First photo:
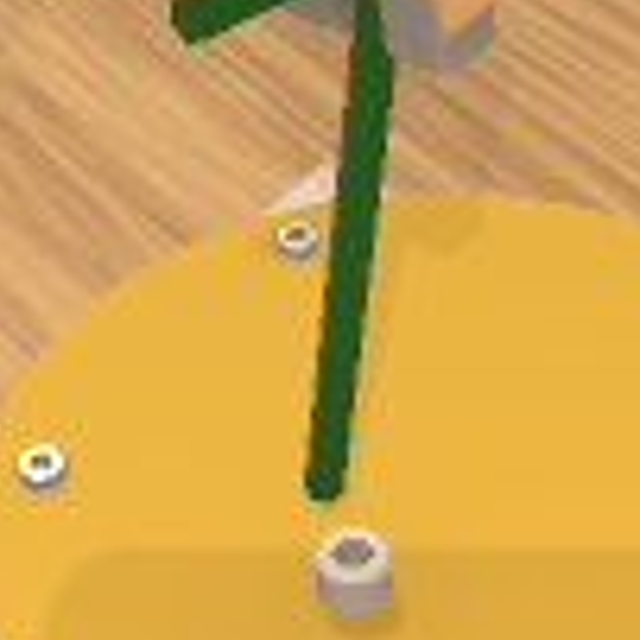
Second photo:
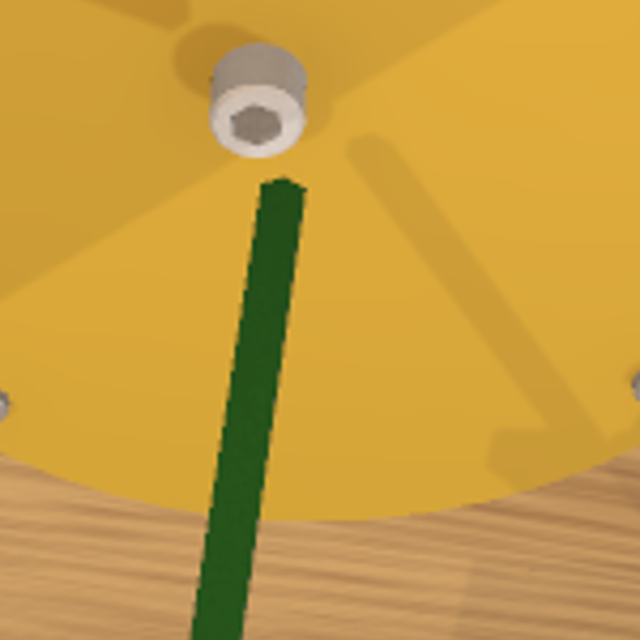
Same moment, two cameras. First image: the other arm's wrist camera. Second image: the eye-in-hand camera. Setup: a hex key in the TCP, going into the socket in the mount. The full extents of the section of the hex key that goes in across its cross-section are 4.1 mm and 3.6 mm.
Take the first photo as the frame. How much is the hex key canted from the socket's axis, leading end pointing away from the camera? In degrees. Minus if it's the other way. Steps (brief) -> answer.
If it were straight, the hex key would be seen about 45° from end-on
It's seen about 46° from end-on
Its rear end leans 46 - 45 = 1° away from the camera, so its leading end points towards the camera
=> -1
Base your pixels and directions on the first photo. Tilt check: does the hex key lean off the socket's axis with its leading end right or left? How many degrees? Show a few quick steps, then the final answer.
Leading end at [323, 491]
50 mm back along its center line: [371, 74]
If it were straight, that would be at [304, 76]
The difference has a component of 67.2 px right
At about 11.71 px/mm, that's 67.2 / 11.71 = 5.7 mm
Its rear end leans asin(5.7 / 50) = 7° that way, so its leading end points left
=> Left, 7°
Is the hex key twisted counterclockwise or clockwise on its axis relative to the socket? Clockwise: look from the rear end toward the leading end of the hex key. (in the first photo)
Clockwise
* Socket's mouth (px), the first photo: [352, 553]
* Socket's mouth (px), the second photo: [256, 125]
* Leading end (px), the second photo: [283, 191]
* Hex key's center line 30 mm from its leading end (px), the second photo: [232, 530]
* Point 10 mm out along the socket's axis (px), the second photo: [250, 218]
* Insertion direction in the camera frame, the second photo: [0.07, -0.90, 0.43]
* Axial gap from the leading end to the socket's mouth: 8.3 mm
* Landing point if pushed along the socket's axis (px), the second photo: [287, 114]
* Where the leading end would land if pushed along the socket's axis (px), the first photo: [326, 548]
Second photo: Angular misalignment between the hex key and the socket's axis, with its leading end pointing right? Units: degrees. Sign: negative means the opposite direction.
4
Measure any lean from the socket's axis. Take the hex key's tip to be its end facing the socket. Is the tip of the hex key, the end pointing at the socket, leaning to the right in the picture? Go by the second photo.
Yes
